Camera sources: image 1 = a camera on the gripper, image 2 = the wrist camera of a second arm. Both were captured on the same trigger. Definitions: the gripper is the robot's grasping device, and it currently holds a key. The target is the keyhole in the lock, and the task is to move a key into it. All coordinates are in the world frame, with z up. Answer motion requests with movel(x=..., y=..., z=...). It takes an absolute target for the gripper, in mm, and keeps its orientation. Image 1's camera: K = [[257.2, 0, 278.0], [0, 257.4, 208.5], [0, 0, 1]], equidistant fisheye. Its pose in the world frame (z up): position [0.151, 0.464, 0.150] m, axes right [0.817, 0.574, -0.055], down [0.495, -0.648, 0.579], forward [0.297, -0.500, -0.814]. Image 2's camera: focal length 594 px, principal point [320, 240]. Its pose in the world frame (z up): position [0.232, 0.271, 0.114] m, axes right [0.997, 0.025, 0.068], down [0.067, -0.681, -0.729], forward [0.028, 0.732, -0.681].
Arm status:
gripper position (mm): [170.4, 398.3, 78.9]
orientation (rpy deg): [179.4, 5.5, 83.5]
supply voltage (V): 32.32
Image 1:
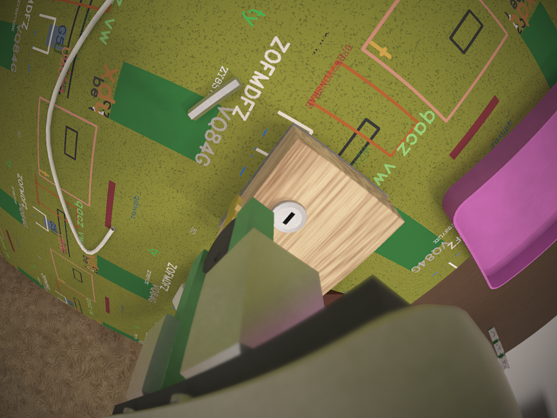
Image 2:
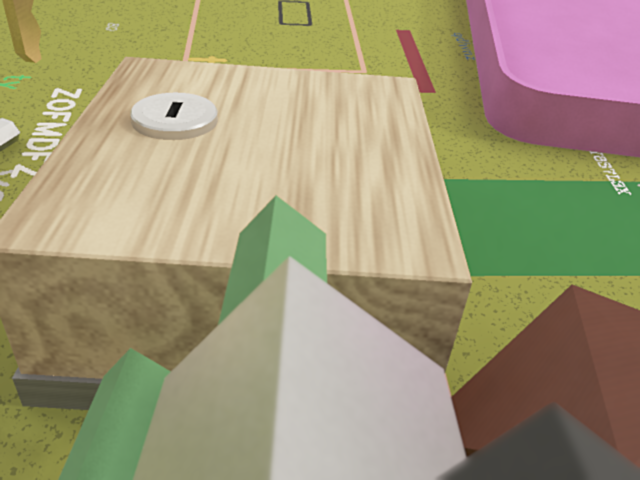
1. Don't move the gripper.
movel(x=170.4, y=398.3, z=78.9)

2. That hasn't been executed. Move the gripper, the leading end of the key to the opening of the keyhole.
movel(x=201.3, y=397.0, z=69.5)
